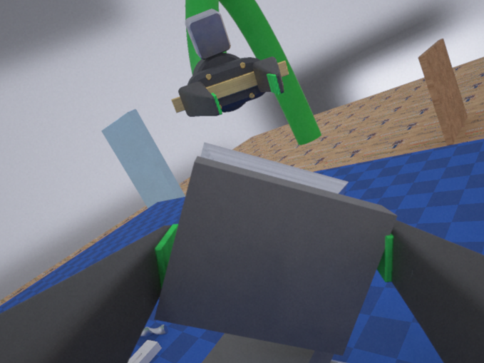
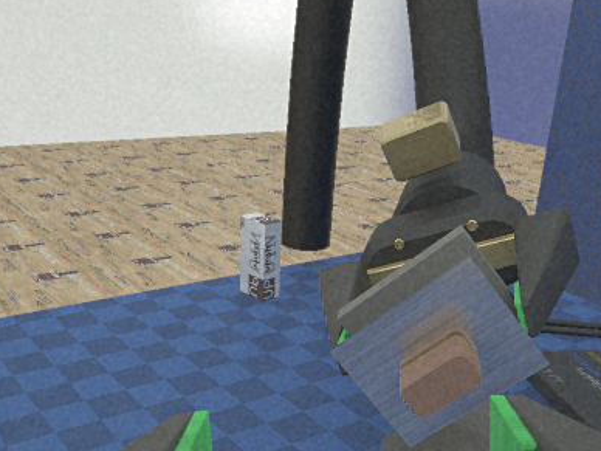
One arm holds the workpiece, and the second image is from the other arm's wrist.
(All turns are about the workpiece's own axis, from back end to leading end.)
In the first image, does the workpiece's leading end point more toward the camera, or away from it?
Away
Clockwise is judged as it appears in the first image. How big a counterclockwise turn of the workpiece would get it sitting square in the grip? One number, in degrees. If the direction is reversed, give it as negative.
20
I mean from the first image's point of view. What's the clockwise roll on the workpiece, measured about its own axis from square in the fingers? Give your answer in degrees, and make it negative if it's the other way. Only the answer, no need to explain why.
20
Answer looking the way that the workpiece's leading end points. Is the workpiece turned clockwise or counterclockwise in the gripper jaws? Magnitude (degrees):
20° clockwise
